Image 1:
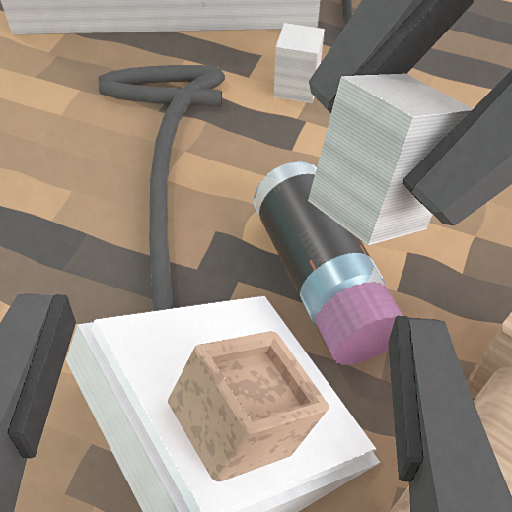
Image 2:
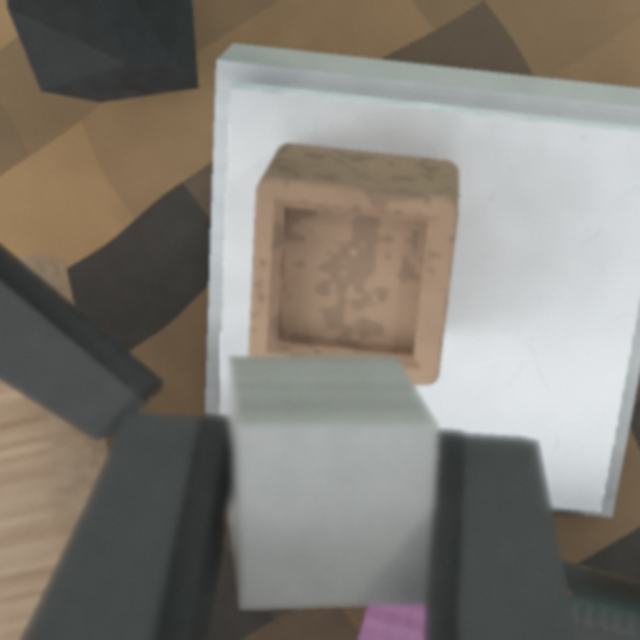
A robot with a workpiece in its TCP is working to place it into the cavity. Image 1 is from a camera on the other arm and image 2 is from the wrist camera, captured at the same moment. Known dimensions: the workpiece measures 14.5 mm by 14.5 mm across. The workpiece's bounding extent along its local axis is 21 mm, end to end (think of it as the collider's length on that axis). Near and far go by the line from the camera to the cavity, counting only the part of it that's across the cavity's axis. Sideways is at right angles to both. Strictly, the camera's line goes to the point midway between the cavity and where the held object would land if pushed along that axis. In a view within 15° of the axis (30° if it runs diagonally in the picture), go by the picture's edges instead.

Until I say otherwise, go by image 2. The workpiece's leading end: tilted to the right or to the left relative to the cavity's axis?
left
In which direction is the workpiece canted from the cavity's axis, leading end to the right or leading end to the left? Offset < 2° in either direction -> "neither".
left
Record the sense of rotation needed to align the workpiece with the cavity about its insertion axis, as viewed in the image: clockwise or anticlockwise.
clockwise
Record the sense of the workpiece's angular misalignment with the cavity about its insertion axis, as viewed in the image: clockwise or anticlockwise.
anticlockwise
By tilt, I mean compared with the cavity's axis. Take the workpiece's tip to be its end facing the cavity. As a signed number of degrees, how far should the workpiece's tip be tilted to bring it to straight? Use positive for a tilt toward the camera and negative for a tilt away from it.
+9°
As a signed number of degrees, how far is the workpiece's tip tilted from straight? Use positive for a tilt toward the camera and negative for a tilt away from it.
-9°
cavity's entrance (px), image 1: [263, 376]
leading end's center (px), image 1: [367, 215]
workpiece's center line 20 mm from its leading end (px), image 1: [407, 96]
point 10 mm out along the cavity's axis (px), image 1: [283, 345]
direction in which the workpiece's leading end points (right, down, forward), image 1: [-0.20, 0.75, 0.63]
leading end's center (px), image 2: [312, 436]
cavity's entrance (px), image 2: [350, 286]
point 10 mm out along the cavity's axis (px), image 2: [343, 314]
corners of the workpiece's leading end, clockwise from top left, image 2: [229, 355], [396, 356], [389, 511], [229, 513]
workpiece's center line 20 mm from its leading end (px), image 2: [336, 515]
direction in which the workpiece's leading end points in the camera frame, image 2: [-0.16, -0.34, 0.92]
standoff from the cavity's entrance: 44 mm
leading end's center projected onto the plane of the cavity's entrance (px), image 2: [349, 282]
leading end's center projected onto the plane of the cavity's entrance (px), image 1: [262, 377]
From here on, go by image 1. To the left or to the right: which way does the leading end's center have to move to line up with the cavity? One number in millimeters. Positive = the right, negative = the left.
0
